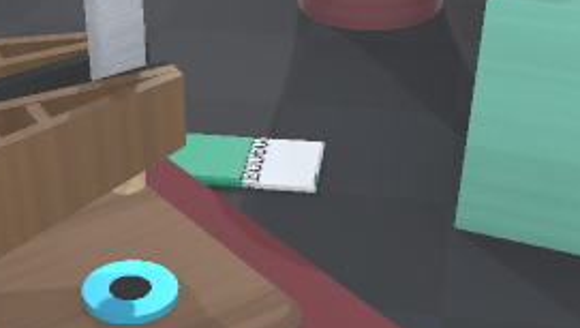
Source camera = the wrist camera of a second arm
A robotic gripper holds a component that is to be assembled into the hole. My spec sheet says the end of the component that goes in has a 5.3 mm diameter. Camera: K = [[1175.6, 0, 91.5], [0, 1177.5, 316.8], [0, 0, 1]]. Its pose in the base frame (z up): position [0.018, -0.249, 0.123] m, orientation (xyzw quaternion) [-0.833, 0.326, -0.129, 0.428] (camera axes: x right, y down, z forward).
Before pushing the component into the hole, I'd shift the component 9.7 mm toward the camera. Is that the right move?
Not yet. Swing the component's back end 3° away from the camera, pivoting on its tip. Then make that move, and push it straight in.

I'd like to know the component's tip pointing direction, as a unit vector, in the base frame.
[0.05, 0.03, -1.00]

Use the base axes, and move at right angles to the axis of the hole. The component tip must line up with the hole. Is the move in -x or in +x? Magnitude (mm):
6.6 mm -x

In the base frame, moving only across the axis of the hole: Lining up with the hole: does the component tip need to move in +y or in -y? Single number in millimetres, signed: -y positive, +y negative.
7.1

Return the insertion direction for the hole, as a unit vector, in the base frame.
[0.00, 0.00, -1.00]

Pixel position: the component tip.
(127, 184)

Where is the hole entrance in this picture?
(130, 287)

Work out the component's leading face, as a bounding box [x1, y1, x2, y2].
[108, 173, 146, 194]

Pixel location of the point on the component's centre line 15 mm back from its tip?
(120, 89)

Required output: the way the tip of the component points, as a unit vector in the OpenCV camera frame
[0.08, 0.77, 0.64]

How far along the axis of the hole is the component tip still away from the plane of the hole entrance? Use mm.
11.0 mm

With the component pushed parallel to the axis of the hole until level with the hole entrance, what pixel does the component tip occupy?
(130, 249)

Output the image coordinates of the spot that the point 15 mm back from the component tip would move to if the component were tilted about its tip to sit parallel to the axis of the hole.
(122, 86)
